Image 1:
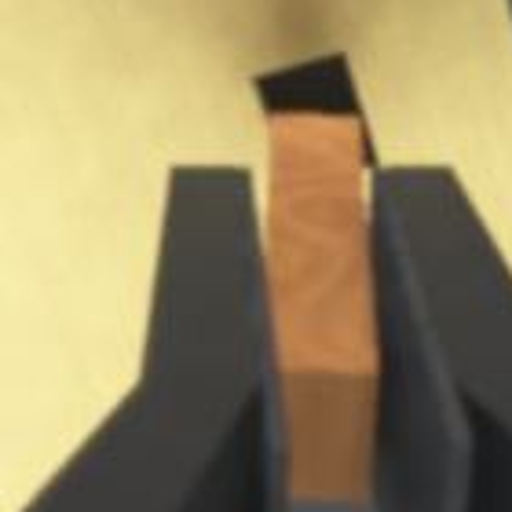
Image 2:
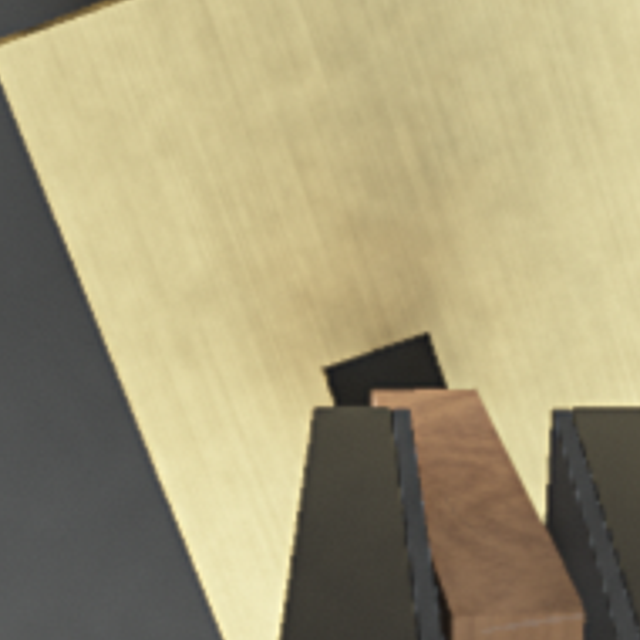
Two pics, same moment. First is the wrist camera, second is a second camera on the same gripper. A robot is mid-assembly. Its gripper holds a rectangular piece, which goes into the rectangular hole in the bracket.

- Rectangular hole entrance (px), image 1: (316, 121)
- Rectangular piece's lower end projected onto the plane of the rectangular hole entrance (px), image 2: (409, 415)
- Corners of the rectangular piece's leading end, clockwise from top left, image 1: (269, 114), (359, 117), (351, 227), (265, 224)
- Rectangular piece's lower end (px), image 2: (422, 460)
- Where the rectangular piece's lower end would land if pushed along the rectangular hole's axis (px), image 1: (307, 124)
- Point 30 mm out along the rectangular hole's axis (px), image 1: (338, 345)
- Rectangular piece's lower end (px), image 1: (311, 171)
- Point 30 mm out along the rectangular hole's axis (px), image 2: (458, 632)
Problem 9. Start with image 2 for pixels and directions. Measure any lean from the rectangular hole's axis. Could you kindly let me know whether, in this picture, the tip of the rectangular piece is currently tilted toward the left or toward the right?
The tip is tilted toward the left.
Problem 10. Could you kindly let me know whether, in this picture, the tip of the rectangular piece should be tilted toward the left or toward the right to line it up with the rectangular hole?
The tip should be tilted toward the right.
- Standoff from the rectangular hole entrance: 8 mm
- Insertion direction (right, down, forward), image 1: [0.05, -0.46, 0.89]
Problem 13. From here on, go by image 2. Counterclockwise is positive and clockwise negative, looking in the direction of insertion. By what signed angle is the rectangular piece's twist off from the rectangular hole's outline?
-19°
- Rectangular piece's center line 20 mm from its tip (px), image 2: (478, 602)
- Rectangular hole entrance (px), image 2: (399, 419)
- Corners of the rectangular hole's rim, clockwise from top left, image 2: (320, 368), (428, 330), (475, 469), (370, 504)
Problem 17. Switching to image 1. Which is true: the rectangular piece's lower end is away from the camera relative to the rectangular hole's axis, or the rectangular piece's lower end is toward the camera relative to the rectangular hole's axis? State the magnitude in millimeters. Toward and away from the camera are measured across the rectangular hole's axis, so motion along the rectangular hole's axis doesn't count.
0 mm
